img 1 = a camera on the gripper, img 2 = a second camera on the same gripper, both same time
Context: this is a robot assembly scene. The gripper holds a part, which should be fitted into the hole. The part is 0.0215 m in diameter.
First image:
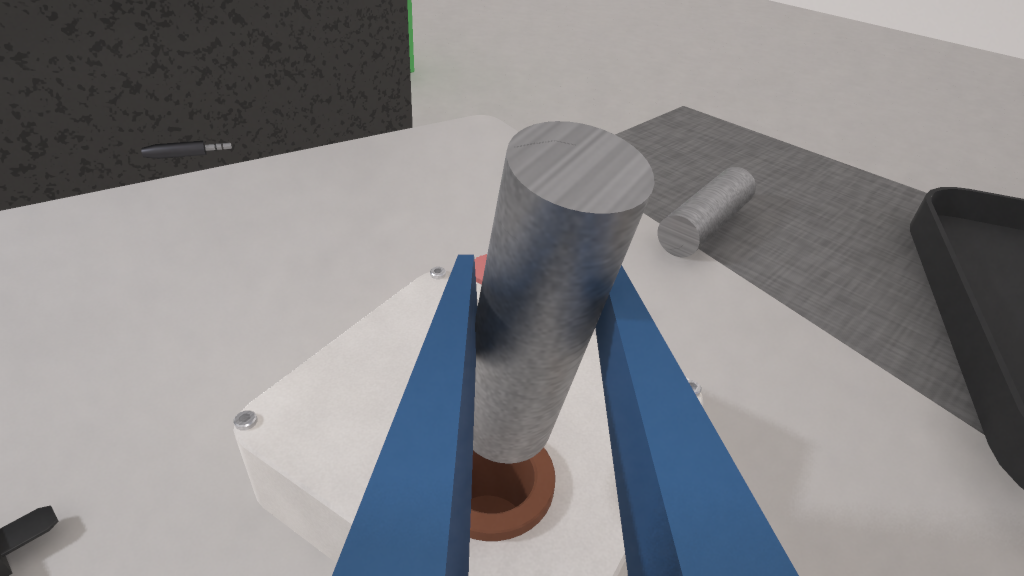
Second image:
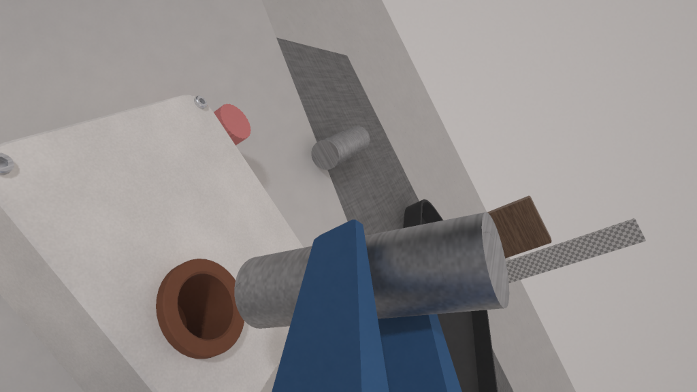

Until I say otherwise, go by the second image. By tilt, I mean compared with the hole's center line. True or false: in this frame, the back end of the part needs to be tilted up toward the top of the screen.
True

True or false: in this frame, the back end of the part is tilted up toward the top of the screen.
False

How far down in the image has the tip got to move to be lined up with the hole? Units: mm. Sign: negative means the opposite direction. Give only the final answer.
-2.6

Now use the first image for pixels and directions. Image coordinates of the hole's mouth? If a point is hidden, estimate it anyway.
(491, 472)

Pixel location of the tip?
(504, 419)

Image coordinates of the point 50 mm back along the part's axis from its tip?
(550, 264)

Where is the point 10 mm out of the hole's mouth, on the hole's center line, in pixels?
(493, 447)

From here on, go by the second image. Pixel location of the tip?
(260, 291)

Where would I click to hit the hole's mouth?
(208, 305)

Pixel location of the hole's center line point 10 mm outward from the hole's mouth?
(228, 296)

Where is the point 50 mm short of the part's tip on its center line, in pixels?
(411, 270)

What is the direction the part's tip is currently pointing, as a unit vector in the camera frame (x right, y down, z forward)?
[-0.85, 0.22, 0.48]

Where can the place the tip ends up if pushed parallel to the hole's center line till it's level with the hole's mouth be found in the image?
(212, 311)

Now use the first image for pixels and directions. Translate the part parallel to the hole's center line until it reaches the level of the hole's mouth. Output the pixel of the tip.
(500, 478)

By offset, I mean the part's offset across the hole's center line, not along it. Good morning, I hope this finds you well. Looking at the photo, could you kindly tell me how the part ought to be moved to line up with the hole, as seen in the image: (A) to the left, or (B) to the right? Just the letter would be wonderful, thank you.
A

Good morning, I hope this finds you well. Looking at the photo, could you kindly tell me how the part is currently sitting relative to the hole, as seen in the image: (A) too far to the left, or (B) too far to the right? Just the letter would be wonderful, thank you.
B

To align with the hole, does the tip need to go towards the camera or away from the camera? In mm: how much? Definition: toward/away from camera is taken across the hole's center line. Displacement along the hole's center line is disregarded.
Away, 1.5 mm

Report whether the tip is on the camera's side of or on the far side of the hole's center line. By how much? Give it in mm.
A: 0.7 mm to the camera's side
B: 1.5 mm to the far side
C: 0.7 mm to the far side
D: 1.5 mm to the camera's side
D
